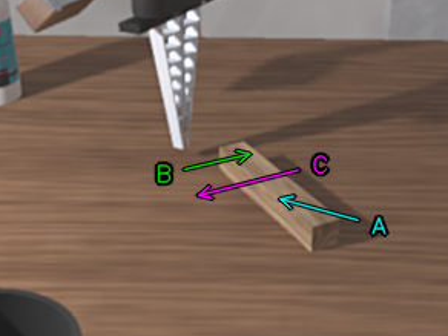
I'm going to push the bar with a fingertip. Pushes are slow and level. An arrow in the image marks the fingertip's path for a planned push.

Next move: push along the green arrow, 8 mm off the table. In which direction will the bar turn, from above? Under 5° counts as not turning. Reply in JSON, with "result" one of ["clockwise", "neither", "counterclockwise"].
{"result": "clockwise"}
